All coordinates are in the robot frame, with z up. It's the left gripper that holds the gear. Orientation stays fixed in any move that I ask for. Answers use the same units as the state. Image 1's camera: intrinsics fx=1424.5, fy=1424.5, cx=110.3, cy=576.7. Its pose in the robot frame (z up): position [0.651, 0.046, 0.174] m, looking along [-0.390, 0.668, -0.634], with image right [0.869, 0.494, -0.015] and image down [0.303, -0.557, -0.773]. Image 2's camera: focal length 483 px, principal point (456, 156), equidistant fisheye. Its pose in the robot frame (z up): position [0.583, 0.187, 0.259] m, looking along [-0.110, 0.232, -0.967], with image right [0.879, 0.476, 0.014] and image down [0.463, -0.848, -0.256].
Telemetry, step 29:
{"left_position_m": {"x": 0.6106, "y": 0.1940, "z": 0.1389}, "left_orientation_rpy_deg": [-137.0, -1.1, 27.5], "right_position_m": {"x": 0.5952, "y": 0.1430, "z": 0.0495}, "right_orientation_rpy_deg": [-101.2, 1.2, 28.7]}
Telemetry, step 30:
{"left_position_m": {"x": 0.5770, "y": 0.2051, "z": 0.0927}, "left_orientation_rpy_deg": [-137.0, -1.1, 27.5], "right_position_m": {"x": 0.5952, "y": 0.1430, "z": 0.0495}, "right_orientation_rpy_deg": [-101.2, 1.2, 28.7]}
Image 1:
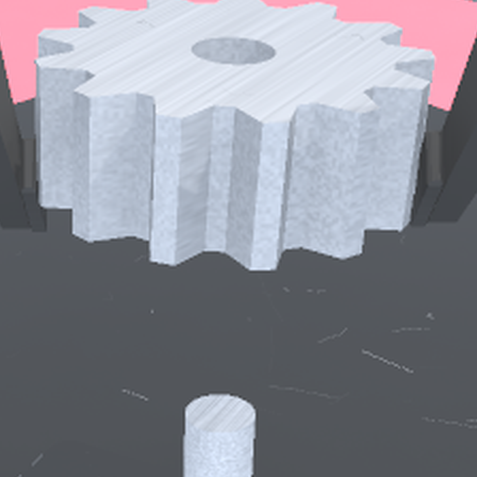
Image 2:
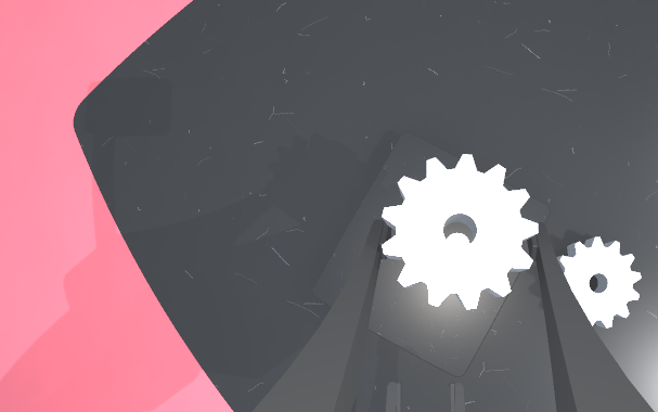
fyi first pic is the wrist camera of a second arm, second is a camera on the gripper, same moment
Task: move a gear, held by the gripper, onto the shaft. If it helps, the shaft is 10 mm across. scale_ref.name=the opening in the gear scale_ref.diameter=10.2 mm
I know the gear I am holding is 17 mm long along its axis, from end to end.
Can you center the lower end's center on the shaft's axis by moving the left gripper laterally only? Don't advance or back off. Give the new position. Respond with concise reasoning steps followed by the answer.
Now at {"x": 0.5770, "y": 0.2051, "z": 0.0927}
Move by {"x": 0.0006, "y": 0.0001, "z": 0.0000}
x: 0.5770 + 0.0006 = 0.5776
y: 0.2051 + 0.0001 = 0.2052
z: 0.0927 + 0.0000 = 0.0927
Answer: {"x": 0.5776, "y": 0.2052, "z": 0.0927}
